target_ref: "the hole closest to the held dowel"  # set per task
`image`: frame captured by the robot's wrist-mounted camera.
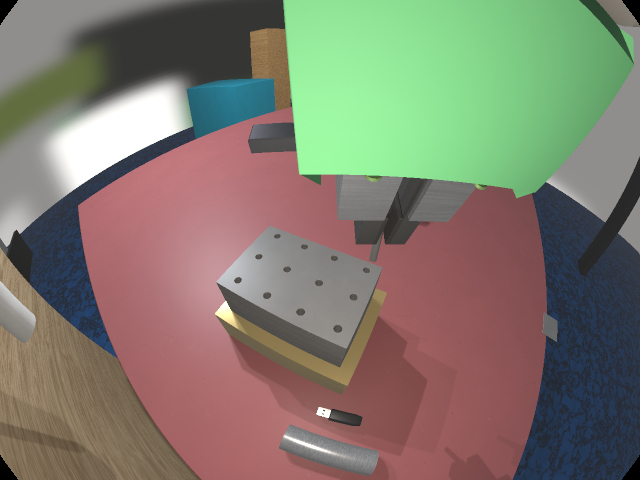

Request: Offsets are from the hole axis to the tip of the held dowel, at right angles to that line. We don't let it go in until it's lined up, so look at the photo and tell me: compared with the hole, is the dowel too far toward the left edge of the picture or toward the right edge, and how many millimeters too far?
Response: Toward the right edge, 5.8 mm
